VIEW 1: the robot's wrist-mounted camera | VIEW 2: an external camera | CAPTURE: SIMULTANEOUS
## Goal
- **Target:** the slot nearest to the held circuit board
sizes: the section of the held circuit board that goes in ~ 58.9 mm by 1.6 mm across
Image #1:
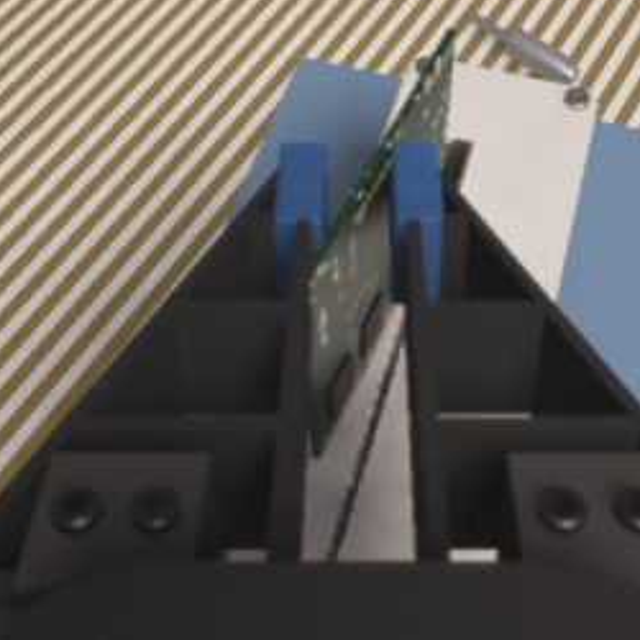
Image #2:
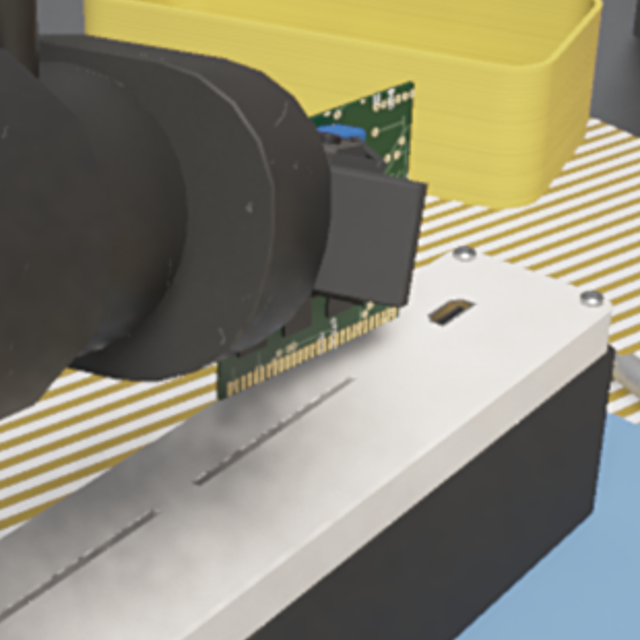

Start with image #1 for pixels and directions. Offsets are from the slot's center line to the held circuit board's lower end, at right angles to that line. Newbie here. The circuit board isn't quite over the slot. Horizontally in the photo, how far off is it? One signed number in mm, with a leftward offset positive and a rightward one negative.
-1.3 mm
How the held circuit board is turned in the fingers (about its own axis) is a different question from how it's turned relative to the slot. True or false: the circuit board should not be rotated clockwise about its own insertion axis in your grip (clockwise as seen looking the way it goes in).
True
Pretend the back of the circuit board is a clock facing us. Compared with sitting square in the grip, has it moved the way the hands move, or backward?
It has moved the way the hands move, 25°.
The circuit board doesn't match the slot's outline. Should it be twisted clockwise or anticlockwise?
anticlockwise
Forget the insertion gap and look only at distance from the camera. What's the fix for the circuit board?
Move it toward the camera.
